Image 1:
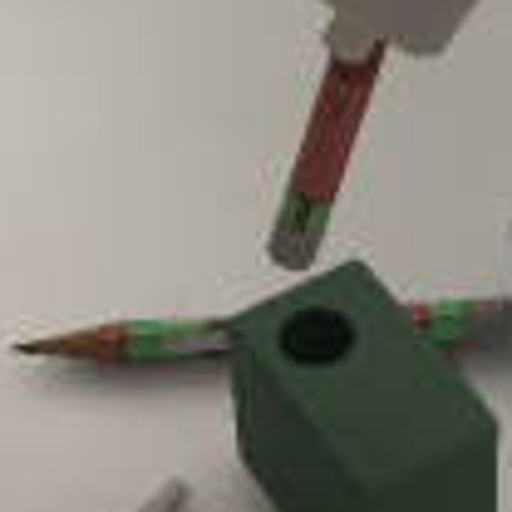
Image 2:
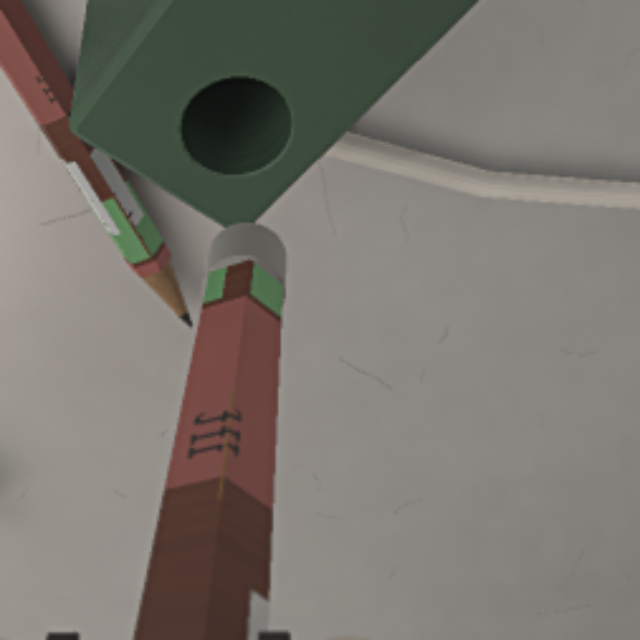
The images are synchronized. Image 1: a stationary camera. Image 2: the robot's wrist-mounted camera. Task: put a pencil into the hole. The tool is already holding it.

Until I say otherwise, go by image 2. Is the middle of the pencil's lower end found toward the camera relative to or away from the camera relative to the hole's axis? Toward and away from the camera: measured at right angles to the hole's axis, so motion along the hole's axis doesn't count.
away
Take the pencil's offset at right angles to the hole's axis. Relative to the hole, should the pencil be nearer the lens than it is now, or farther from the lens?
Nearer
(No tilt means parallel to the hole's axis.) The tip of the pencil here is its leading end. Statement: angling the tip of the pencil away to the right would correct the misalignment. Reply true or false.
false
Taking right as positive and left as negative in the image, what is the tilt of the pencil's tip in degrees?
6°
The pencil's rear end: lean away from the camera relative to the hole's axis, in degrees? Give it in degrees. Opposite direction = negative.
-15
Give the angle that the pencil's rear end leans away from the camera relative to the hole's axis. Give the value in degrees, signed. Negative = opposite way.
-15
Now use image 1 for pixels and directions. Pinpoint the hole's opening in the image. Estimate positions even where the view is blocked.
(315, 336)
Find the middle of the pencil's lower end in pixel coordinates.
(290, 255)
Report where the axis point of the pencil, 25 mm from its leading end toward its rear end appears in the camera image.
(317, 173)
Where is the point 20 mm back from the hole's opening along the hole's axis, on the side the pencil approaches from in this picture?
(312, 276)
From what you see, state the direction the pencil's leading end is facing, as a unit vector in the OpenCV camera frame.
[-0.24, 0.68, 0.69]
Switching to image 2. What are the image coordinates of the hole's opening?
(236, 129)
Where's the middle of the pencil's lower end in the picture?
(247, 255)
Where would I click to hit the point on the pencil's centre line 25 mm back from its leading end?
(235, 349)
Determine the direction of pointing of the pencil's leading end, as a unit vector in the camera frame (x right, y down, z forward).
[0.13, -0.53, 0.84]
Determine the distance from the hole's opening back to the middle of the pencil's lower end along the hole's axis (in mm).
25 mm
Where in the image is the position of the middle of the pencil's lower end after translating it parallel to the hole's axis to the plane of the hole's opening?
(237, 155)
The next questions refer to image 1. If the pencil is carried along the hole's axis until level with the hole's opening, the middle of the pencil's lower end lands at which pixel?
(295, 332)
